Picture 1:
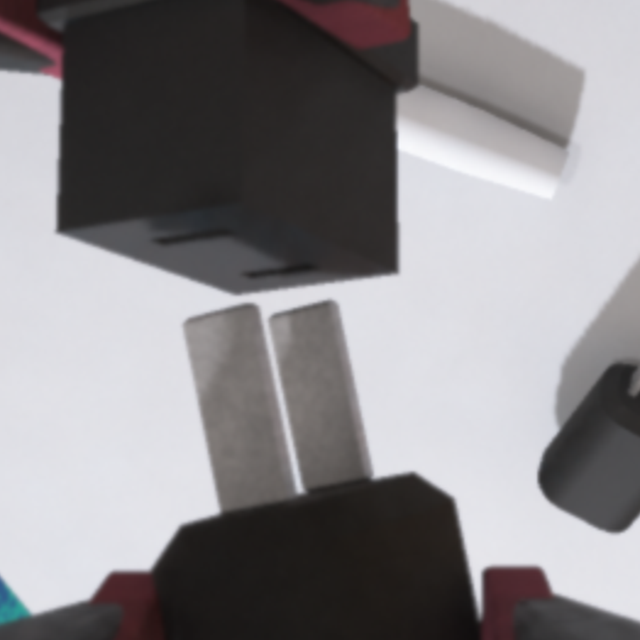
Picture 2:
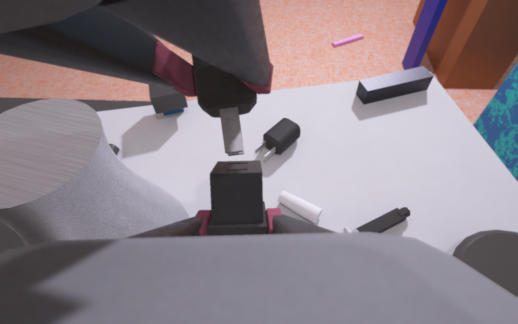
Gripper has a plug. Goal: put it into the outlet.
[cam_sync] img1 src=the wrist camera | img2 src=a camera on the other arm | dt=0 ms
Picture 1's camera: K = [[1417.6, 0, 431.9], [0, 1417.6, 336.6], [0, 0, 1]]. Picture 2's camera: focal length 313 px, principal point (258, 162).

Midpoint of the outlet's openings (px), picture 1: (238, 255)
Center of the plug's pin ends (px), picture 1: (262, 308)
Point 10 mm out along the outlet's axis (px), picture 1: (237, 376)
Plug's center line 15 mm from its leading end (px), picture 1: (299, 488)
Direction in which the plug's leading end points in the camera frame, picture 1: [-0.21, -0.98, 0.05]
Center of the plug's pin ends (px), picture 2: (235, 154)
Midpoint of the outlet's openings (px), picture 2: (237, 166)
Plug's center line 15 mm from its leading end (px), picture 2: (229, 113)
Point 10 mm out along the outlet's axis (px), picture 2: (236, 138)
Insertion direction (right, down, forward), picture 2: [0.02, 0.99, 0.16]
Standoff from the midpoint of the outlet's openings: 4.1 mm
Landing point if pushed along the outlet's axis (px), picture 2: (235, 165)
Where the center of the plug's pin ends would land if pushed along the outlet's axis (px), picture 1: (262, 260)
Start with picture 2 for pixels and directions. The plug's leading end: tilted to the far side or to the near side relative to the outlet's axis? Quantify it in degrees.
12° to the near side
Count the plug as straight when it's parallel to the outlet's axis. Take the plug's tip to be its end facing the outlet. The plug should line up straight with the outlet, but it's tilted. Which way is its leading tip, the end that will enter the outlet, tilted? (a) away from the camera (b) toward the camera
b
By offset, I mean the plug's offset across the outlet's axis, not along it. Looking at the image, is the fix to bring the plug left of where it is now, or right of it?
The fix is to bring it right.
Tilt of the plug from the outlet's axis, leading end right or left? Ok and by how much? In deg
6° right
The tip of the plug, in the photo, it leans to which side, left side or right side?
right
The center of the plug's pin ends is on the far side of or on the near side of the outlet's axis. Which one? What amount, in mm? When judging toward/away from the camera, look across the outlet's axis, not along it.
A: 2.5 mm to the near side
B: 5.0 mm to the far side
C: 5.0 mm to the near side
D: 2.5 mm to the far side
D
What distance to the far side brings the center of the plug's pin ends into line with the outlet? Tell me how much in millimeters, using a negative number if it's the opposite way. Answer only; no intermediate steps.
-2.5
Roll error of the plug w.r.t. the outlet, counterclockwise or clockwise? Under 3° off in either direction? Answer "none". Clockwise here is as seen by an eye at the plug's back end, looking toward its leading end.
none
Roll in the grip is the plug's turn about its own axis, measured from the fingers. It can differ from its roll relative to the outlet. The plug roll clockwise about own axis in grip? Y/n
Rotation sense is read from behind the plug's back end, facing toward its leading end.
No
